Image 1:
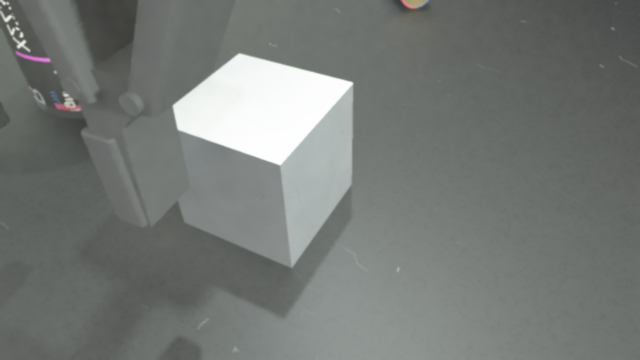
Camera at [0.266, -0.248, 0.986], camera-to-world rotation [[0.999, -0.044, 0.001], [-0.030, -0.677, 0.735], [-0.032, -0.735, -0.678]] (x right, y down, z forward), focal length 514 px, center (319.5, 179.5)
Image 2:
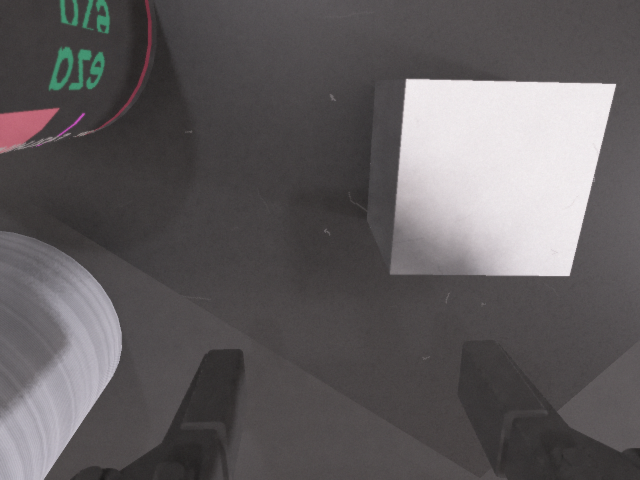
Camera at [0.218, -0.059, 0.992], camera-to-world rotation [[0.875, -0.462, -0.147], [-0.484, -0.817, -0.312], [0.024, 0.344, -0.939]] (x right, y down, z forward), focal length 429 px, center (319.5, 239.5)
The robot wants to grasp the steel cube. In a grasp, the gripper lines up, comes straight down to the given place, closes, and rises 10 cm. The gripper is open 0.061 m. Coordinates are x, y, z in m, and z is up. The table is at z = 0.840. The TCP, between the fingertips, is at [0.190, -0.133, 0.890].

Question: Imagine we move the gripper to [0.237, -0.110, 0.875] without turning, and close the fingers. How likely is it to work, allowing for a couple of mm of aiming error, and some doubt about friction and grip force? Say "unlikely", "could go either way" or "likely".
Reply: likely

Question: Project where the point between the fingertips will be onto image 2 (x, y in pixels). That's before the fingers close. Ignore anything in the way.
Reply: [455, 210]

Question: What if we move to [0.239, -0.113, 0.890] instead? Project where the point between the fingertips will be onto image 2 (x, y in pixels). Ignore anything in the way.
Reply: [488, 237]
